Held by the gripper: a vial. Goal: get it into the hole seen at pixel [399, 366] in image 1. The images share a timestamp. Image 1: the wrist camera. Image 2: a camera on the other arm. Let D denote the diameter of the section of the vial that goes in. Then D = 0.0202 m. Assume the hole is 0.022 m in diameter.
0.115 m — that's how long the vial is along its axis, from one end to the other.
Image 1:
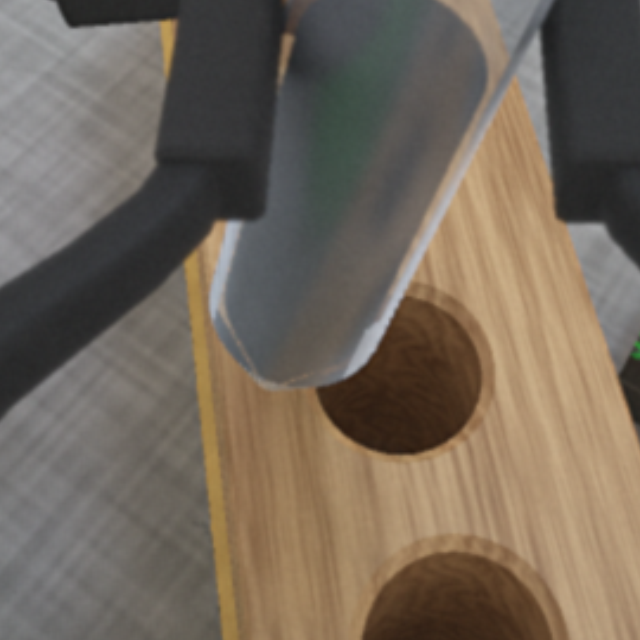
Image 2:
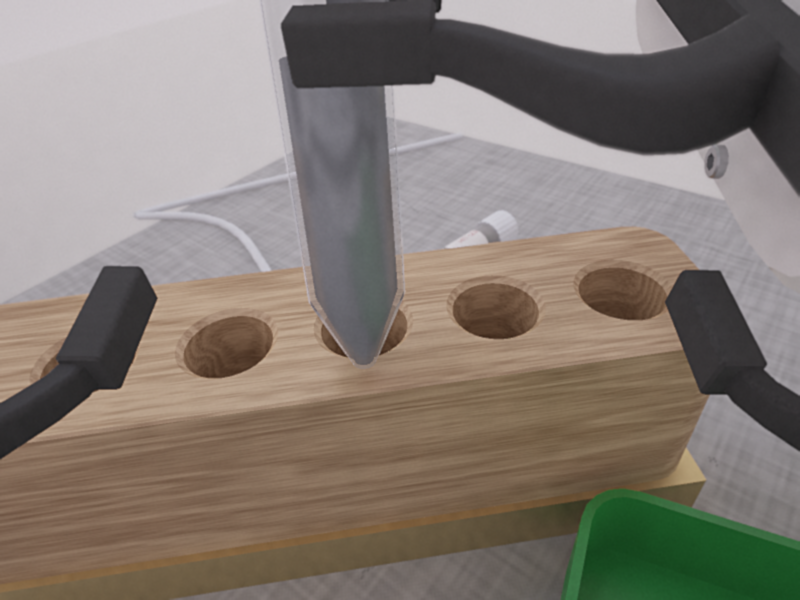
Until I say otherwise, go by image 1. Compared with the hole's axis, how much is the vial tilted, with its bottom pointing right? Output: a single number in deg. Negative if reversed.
-9
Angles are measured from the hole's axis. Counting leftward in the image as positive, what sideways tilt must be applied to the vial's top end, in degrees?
9°
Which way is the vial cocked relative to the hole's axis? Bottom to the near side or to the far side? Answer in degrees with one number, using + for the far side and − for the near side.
-1
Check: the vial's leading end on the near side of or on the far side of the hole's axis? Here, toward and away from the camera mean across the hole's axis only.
near side
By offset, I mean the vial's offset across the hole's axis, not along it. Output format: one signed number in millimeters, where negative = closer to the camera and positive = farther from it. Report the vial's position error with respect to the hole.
-4
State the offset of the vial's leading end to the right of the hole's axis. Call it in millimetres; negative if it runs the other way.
-16
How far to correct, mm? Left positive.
-16 mm
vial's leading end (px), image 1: (272, 371)
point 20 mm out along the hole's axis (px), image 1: (414, 290)
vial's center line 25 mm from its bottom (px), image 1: (310, 273)
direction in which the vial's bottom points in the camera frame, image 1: [-0.24, 0.64, 0.73]
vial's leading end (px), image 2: (364, 362)
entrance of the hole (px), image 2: (363, 322)
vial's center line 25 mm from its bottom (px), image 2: (353, 263)
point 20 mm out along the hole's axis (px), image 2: (354, 257)
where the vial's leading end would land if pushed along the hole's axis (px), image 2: (365, 370)
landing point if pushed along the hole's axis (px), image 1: (272, 380)
